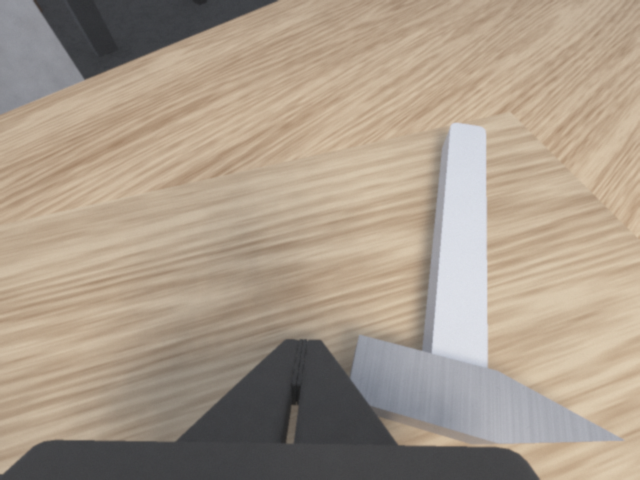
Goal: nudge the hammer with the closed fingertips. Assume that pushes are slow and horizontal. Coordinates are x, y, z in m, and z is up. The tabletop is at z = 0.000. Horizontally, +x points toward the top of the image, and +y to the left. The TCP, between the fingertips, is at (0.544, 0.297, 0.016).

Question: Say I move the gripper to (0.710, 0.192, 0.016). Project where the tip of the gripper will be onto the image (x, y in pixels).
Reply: (457, 108)

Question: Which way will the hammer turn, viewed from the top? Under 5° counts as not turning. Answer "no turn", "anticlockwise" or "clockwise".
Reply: no turn

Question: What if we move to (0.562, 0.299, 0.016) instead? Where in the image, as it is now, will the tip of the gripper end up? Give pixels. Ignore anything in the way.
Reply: (300, 308)
